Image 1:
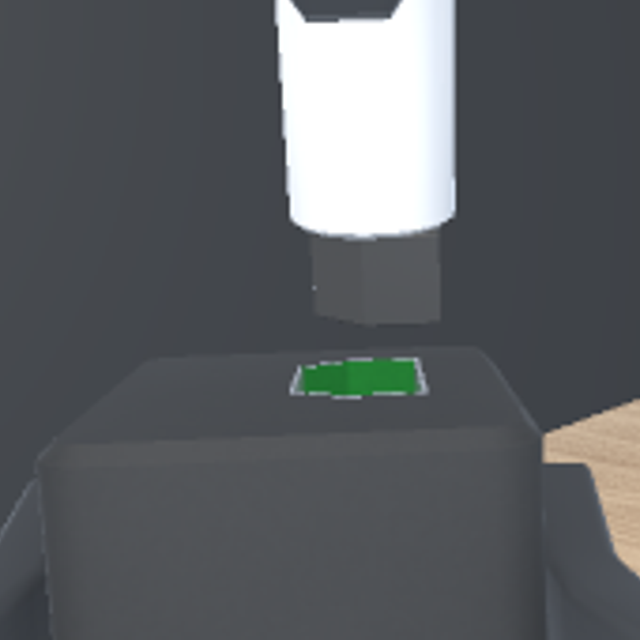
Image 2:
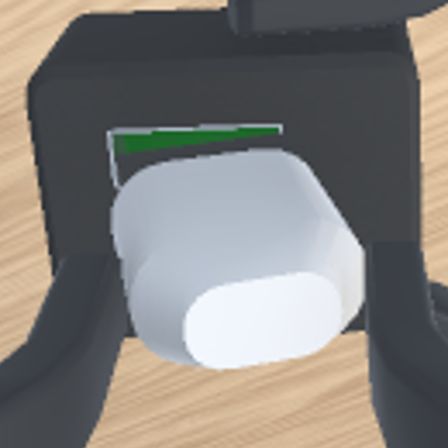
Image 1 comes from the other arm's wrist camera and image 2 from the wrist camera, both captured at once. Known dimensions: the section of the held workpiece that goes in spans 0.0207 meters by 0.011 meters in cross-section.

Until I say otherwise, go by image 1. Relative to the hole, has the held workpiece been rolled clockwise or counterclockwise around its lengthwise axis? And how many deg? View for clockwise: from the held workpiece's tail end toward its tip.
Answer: 0 deg

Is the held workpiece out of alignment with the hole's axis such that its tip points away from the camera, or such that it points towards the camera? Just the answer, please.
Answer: Away

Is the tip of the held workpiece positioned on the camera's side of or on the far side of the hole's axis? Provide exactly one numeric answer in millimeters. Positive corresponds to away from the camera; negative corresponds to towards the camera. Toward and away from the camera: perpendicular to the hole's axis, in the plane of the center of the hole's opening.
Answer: -1.8

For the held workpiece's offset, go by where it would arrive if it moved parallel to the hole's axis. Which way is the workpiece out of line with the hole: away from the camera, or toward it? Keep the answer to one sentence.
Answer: It is out of line toward the camera.

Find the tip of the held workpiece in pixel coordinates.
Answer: (375, 287)

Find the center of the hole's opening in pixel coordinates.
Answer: (358, 376)

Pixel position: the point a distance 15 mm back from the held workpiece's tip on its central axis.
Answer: (369, 128)

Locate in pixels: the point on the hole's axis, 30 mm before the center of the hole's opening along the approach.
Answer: (343, 56)

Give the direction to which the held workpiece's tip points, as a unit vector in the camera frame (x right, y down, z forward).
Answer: [0.02, 0.91, 0.42]

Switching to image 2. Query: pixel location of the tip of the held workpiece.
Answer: (205, 184)

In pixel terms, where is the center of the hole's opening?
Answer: (199, 172)

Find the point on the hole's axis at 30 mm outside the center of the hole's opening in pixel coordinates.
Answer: (172, 284)

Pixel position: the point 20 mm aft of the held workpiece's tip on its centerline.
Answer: (236, 255)

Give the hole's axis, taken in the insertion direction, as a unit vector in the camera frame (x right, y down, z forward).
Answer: [-0.02, -0.40, 0.92]

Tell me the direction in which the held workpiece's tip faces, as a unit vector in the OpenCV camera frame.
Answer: [-0.27, -0.38, 0.89]

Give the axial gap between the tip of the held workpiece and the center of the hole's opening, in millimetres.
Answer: 8.7

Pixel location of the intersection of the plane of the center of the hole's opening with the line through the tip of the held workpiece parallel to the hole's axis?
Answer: (211, 157)

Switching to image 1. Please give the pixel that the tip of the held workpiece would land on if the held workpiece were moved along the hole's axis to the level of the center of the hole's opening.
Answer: (379, 378)

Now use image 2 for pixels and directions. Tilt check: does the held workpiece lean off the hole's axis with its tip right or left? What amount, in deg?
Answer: 14 deg left

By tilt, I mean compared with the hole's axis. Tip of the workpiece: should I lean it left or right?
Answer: Right.
